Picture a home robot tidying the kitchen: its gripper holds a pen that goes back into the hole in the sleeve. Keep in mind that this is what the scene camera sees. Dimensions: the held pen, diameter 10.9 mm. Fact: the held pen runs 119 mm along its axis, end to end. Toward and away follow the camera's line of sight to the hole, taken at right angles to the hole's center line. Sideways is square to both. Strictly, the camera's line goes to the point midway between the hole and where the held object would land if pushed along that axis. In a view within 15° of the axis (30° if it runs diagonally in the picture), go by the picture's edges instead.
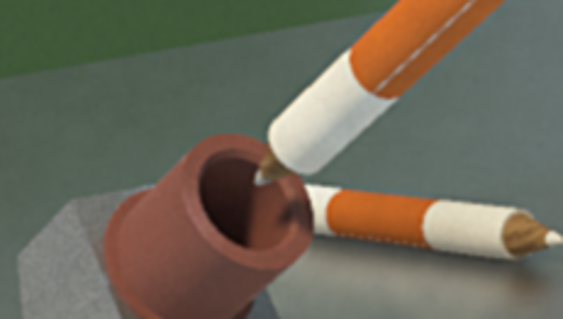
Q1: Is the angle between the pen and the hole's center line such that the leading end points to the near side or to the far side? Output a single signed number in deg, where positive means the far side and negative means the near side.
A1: 0

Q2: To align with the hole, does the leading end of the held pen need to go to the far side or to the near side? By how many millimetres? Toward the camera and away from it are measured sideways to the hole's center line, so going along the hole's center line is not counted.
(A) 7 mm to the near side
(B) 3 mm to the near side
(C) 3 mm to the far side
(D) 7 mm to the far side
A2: B

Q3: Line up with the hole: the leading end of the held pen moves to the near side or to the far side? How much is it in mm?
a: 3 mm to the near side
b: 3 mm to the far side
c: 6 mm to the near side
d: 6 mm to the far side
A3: a

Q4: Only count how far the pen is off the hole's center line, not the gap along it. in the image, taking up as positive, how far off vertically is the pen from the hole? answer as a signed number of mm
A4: +1 mm

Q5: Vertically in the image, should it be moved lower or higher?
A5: Lower
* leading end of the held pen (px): (257, 182)
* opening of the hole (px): (248, 200)
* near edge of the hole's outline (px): (220, 227)
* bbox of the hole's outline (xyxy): [202, 154, 294, 247]
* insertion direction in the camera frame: [-0.50, 0.48, 0.72]
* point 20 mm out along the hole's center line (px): (309, 143)
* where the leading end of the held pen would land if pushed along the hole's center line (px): (253, 186)
